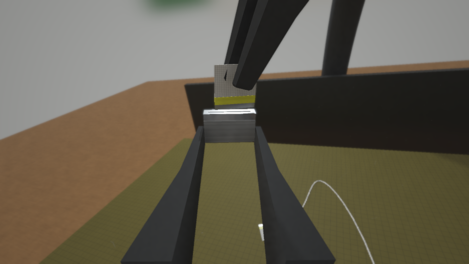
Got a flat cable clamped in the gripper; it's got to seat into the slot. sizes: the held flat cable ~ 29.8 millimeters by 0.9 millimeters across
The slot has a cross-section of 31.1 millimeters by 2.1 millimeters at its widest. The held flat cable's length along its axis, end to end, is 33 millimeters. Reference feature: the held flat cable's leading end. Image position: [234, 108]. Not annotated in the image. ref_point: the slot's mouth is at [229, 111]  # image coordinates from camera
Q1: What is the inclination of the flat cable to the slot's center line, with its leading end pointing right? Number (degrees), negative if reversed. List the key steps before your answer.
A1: Leading end at [234, 108]
30 mm back along its center line: [236, 69]
If it were straight, that would be at [234, 66]
The difference has a component of 1.5 px right
At about 1.48 px/mm, that's 1.5 / 1.48 = 1.0 mm
Its rear end leans asin(1.0 / 30) = 2° that way, so its leading end points left
=> -2

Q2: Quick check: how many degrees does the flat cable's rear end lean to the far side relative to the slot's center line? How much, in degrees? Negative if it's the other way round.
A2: -11

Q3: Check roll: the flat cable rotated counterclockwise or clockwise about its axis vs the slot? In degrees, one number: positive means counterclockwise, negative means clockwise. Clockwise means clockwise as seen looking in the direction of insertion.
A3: 9

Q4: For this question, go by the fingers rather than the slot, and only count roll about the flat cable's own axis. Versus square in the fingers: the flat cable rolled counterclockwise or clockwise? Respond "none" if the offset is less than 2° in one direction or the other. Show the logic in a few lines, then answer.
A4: Across its leading end, its midline runs from [215, 109] to [253, 107]
Square in the fingers, that would run from [218, 114] to [249, 103]
So it's rolled about 27° clockwise
=> Clockwise

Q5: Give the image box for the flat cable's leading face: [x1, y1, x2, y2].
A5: [215, 106, 253, 110]

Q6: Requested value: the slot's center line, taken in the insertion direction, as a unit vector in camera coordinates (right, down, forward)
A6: [0.00, 0.91, 0.41]

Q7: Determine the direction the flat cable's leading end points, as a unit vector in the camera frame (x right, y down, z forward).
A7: [-0.04, 0.81, 0.58]

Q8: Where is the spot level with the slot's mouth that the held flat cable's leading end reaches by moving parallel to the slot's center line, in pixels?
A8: [234, 111]
